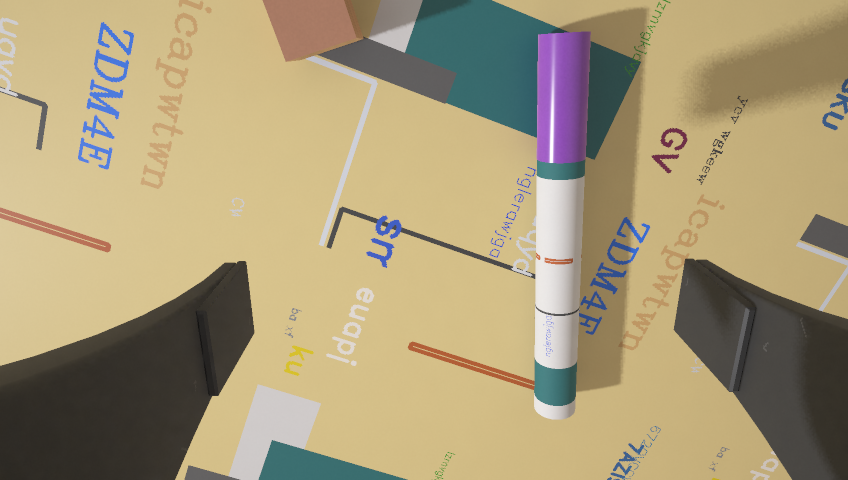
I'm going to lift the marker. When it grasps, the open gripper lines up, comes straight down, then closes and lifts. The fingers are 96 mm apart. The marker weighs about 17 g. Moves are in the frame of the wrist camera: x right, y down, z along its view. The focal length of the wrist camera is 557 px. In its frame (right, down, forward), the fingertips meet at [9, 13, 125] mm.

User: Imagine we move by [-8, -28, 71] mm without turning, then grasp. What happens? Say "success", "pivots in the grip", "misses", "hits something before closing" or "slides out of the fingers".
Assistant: hits something before closing

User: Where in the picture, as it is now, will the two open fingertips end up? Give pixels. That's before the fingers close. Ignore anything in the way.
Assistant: [290, 196] and [563, 195]

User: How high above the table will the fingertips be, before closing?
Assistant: 5 mm
